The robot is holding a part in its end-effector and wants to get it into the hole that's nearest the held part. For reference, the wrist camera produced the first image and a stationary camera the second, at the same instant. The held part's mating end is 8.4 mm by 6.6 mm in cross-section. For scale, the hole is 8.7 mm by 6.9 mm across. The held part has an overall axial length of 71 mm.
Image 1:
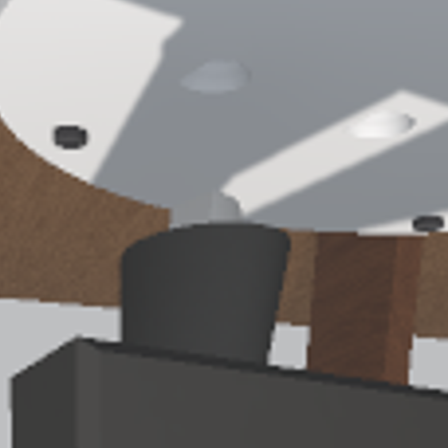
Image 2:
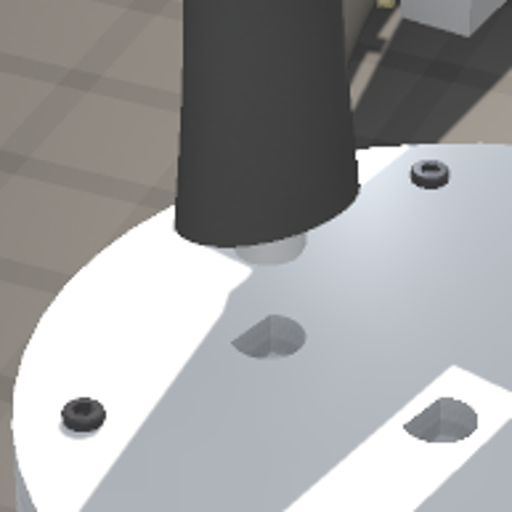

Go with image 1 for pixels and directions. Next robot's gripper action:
Swing the part's rear end 5 degrees away from the camera, pivoting on its tip. Twist it 10 degrees counterclockwise, as seen from its rear end. Shift the part 0.2 cm towards the camera. Then slide it straight in.
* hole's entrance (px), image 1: [213, 76]
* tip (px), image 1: [207, 203]
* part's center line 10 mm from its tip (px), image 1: [198, 291]
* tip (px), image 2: [269, 249]
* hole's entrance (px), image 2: [267, 336]
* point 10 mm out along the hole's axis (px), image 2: [267, 263]
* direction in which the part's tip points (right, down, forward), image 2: [-0.02, 0.85, 0.53]
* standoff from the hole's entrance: 1.3 cm
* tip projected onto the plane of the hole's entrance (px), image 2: [269, 345]
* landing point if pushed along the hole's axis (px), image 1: [215, 82]
